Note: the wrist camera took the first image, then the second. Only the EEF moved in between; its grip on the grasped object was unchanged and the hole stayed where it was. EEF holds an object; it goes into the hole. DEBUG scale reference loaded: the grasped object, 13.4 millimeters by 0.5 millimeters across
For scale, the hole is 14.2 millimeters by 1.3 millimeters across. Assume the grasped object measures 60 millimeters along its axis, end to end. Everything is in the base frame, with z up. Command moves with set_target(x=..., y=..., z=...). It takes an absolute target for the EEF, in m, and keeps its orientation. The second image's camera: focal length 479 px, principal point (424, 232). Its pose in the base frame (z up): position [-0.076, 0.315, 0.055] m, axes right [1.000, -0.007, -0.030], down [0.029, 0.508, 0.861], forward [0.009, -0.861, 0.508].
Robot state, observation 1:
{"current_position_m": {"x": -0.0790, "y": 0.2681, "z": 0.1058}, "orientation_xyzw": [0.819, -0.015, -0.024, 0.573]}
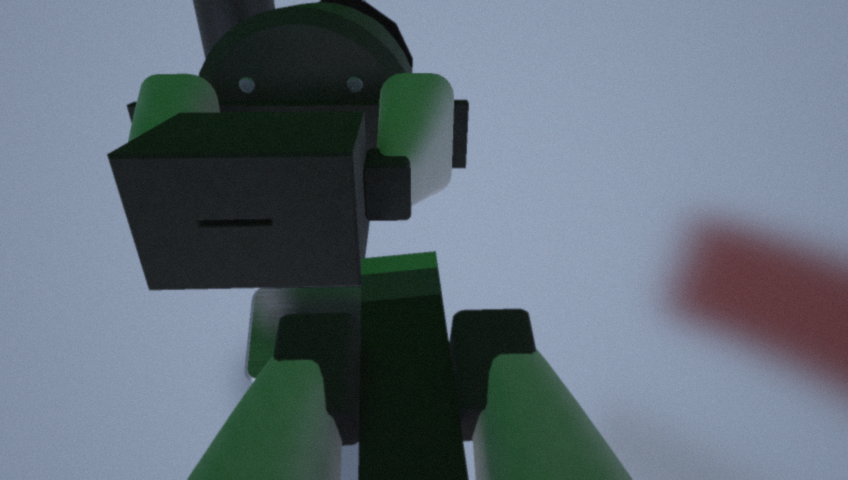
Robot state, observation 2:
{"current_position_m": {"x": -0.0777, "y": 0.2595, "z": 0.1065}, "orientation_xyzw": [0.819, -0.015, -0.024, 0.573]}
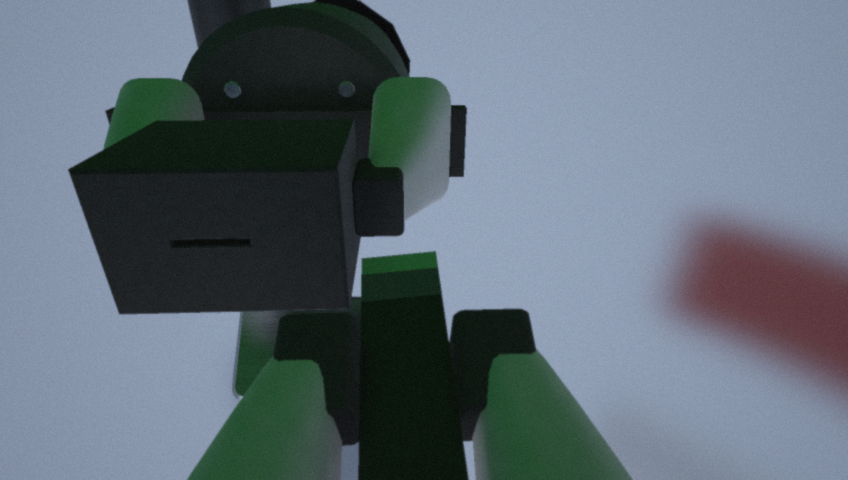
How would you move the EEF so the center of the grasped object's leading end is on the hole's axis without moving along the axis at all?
set_target(x=-0.1118, y=0.2612, z=0.1058)
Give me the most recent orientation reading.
[0.819, -0.015, -0.024, 0.573]
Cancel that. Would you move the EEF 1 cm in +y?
set_target(x=-0.0777, y=0.2695, z=0.1065)
